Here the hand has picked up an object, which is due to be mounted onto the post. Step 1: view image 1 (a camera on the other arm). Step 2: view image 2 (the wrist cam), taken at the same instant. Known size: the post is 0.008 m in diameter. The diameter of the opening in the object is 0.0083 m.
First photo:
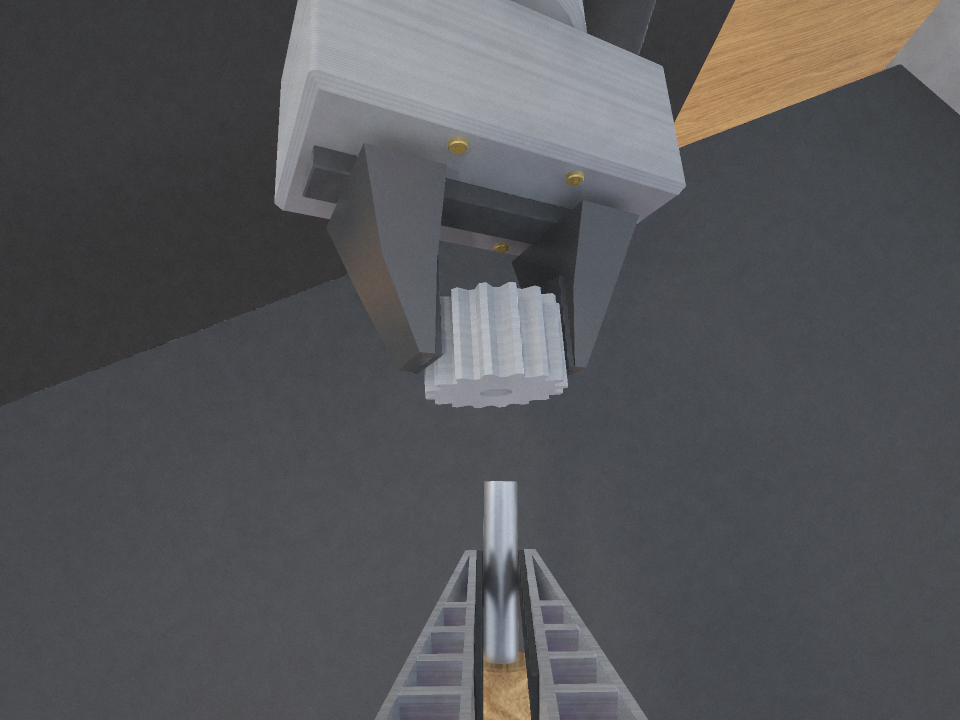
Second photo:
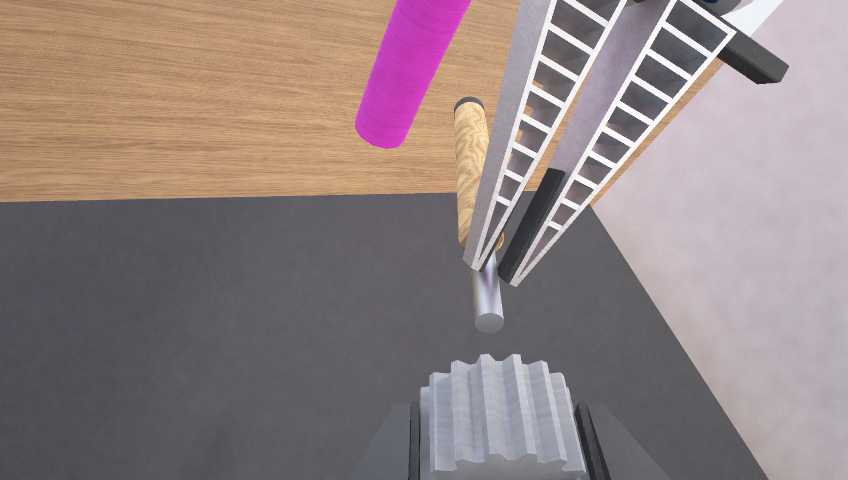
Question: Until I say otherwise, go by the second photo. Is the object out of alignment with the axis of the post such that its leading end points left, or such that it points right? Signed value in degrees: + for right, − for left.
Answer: -1
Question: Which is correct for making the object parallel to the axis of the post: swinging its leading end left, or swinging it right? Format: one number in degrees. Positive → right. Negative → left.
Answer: 1
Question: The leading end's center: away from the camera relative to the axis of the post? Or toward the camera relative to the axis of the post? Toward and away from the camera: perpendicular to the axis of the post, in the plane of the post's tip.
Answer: Away
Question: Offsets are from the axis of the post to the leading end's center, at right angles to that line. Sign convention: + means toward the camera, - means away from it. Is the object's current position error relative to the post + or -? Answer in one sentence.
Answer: The error is -.
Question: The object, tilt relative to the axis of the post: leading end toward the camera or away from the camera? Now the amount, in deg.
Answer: Toward, 5°
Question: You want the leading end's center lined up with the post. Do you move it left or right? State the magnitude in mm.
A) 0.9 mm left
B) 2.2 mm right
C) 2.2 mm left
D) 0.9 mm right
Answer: D
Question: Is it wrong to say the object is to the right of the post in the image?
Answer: Yes
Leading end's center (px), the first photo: (496, 392)
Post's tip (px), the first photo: (500, 481)
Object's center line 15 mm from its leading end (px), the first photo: (492, 337)
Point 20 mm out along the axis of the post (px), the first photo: (500, 398)
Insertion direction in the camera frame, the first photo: [0.00, 0.97, -0.23]
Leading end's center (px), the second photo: (493, 397)
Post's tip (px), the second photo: (489, 323)
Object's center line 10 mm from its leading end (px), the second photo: (497, 436)
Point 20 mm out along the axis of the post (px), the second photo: (495, 383)
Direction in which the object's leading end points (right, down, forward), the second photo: [0.00, -0.67, 0.74]
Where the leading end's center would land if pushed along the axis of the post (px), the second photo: (487, 330)
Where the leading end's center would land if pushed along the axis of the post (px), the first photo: (496, 481)
